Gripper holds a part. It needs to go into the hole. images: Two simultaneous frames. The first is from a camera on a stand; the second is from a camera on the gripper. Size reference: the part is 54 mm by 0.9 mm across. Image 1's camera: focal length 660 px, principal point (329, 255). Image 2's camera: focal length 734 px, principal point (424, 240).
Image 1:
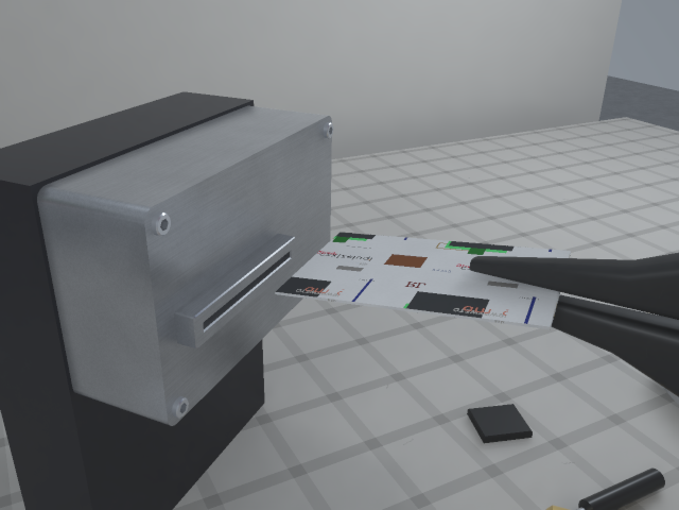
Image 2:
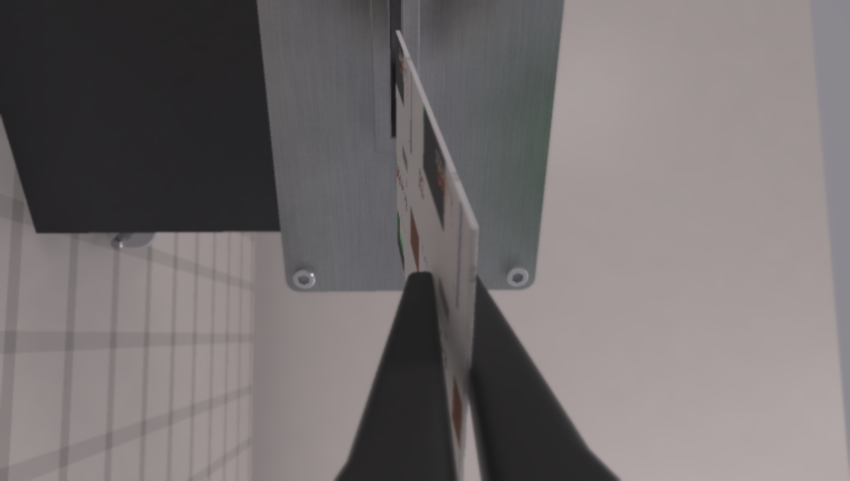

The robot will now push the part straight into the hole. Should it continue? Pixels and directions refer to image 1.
No. Tilt the part's rear end 6 degrees toward the bottom of the picture and 3 degrees to the far side, pivoting on its tip. Move the part 0.0134 m toward the bottom of the picture and 0.0221 m to the near side. Then push it straight in.
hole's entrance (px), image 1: (251, 286)
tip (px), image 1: (310, 260)
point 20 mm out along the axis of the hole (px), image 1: (305, 299)
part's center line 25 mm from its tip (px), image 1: (375, 266)
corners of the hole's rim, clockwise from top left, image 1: (203, 323), (290, 251), (290, 257), (204, 330)
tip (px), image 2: (398, 144)
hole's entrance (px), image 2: (395, 24)
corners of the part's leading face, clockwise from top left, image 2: (395, 36), (399, 36), (400, 236), (397, 236)
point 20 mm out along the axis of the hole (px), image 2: (395, 49)
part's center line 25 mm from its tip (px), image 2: (411, 192)
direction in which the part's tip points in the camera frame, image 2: [-0.14, -0.52, 0.84]
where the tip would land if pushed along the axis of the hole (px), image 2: (398, 129)
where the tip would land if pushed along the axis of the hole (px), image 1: (288, 255)
